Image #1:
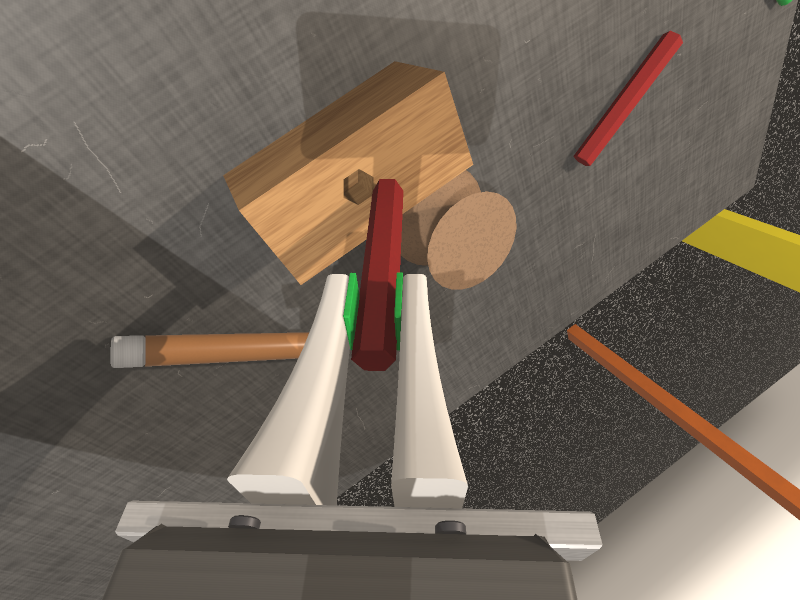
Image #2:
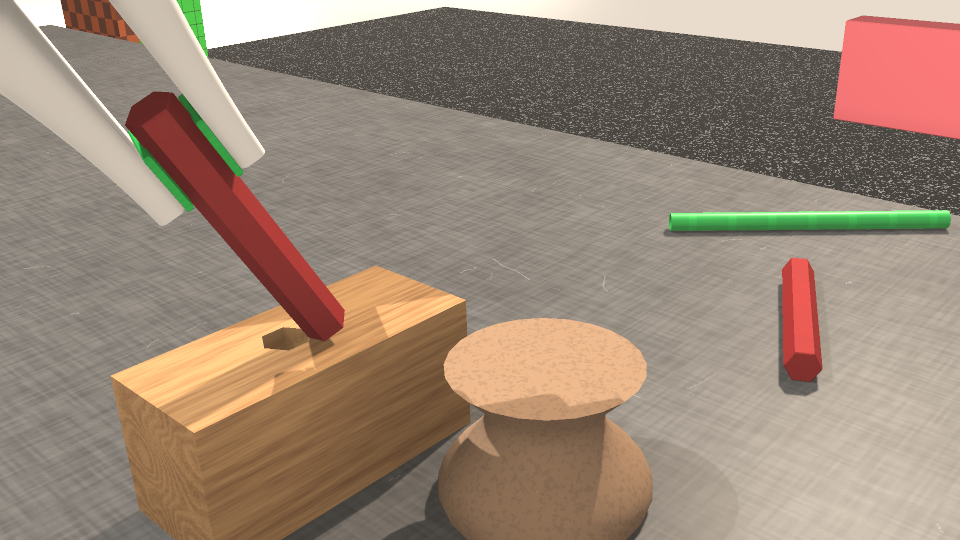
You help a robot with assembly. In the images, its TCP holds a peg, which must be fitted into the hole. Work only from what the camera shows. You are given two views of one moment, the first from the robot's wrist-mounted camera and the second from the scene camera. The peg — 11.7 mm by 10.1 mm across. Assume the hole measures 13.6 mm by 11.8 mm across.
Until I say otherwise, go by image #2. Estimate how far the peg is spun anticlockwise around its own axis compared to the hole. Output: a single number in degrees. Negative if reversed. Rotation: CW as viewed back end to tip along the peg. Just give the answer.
-20
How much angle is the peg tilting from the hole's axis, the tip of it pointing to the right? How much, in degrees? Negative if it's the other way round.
24
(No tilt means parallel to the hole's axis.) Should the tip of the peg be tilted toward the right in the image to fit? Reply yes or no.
no
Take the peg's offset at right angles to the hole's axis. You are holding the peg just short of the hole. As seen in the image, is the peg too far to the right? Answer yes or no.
Yes
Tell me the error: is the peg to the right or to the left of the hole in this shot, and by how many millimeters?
To the right, 10.9 millimeters
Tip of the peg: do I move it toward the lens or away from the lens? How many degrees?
Toward the lens, 20°
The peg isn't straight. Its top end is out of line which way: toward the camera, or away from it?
toward
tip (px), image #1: [388, 190]
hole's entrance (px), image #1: [358, 187]
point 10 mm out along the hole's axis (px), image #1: [369, 196]
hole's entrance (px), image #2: [286, 338]
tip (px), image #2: [327, 324]
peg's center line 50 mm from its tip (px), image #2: [220, 195]
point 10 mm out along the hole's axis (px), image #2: [281, 304]
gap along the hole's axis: 2.8 mm
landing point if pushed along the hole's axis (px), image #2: [328, 333]
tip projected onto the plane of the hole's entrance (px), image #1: [385, 188]
